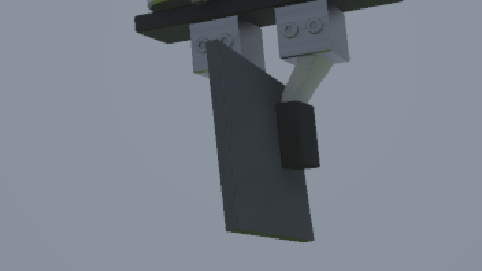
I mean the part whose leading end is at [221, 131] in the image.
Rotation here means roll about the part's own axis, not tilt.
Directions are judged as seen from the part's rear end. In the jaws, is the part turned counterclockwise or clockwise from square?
clockwise
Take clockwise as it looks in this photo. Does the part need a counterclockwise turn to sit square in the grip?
no
